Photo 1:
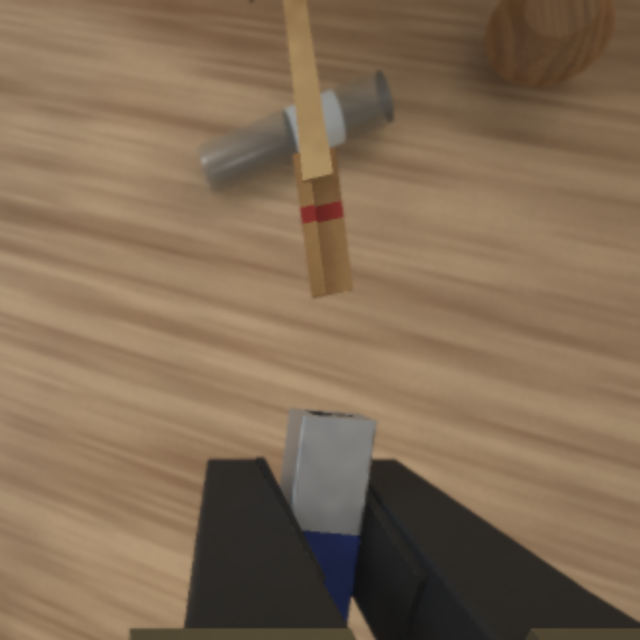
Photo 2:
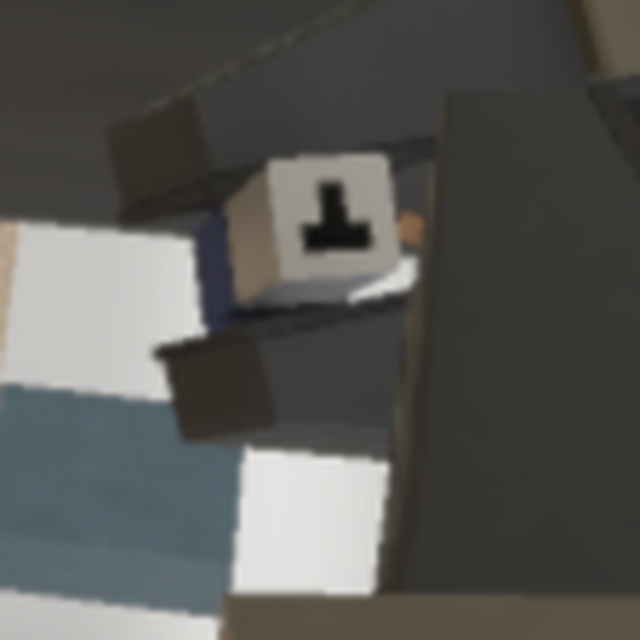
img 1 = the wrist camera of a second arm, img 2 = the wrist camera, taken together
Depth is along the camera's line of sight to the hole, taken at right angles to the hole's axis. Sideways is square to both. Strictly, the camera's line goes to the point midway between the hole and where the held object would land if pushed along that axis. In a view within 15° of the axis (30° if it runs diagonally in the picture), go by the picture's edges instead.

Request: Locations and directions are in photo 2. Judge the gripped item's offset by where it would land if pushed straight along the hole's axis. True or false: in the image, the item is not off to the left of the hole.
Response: True

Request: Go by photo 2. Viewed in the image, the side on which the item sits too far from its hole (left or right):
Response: Right

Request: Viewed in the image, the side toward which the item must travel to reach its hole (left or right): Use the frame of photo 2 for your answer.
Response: Left

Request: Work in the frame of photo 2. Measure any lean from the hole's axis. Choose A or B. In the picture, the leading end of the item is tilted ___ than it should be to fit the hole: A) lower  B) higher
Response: B

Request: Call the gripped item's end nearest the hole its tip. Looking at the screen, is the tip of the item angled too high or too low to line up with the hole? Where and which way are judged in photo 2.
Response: Too high

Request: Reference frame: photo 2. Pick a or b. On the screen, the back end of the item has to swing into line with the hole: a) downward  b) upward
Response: b

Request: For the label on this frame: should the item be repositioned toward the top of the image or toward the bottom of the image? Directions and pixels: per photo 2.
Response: Top

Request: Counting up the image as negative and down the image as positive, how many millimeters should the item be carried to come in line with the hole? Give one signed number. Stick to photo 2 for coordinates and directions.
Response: -1.9 mm

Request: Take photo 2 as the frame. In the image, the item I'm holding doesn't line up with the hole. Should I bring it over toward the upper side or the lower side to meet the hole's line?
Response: upper

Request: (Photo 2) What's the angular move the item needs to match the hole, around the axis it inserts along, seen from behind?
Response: 12 degrees counterclockwise

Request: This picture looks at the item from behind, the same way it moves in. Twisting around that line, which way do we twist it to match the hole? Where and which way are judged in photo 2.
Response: Counterclockwise.
